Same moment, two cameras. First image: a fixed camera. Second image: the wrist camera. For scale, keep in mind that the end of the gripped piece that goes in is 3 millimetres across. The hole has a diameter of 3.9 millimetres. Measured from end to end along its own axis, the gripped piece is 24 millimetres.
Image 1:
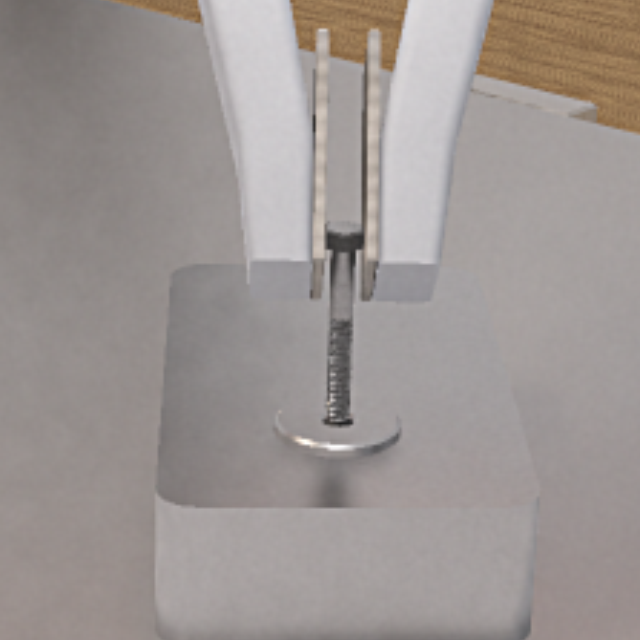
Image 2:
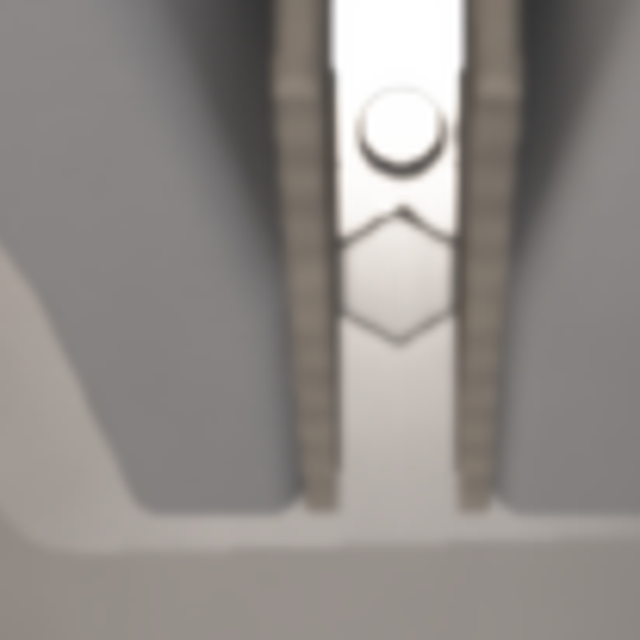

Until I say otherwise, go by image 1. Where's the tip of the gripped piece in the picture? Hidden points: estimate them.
[337, 416]
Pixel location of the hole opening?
[338, 418]
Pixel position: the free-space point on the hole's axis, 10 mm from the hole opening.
[340, 343]
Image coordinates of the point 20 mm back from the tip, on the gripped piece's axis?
[343, 261]
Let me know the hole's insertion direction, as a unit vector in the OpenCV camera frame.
[-0.05, 0.94, 0.33]
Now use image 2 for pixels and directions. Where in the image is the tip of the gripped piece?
[397, 231]
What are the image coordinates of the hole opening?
[401, 133]
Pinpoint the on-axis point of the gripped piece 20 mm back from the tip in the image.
[397, 268]
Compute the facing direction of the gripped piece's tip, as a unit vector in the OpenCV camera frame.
[0.00, -0.23, 0.97]
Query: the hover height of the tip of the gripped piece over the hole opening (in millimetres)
2 mm
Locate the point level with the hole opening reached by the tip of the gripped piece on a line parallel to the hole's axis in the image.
[397, 227]
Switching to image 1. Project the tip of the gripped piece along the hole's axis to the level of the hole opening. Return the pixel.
[337, 434]
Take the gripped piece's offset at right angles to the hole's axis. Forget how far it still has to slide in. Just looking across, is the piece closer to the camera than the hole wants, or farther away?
closer
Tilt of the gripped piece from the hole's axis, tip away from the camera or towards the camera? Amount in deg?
0°
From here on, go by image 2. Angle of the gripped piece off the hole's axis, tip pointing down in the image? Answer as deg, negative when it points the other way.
0
